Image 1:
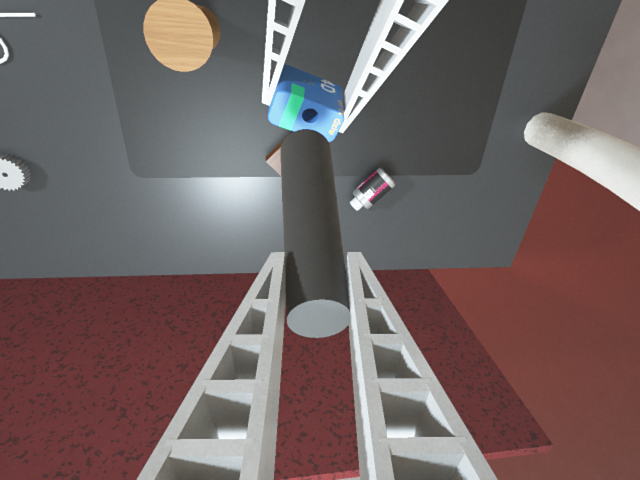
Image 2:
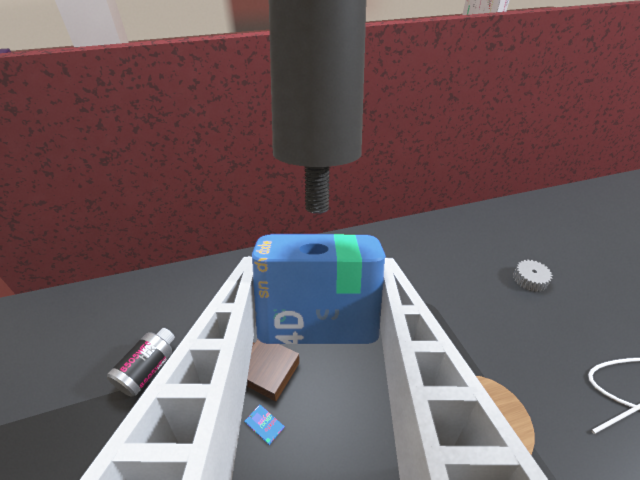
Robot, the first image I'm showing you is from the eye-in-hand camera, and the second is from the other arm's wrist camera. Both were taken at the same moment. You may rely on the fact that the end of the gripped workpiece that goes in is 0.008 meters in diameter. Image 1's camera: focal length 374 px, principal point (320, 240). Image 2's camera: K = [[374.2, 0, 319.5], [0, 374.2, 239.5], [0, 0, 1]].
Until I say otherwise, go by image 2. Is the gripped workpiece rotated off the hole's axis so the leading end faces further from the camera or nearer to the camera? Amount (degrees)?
further, 8°
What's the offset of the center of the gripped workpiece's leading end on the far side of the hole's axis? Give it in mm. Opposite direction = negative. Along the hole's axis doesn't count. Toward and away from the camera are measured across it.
+6.2
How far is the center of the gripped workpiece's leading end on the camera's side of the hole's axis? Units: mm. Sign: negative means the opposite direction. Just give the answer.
-6.2
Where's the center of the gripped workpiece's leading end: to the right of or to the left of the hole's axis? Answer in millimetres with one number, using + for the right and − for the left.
+0.9
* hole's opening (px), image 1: (310, 115)
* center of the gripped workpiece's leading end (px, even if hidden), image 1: (304, 135)
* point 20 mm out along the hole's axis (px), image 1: (309, 136)
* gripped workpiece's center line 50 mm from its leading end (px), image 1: (308, 186)
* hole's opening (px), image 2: (314, 248)
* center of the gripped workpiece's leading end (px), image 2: (317, 208)
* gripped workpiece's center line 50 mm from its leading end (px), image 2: (317, 35)
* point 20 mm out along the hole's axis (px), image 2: (314, 188)
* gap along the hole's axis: 11.7 mm
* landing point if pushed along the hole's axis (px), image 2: (316, 241)
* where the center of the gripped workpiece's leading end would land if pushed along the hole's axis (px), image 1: (304, 124)
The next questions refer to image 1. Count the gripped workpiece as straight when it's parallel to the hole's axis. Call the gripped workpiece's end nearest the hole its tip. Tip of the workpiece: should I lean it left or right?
Right.
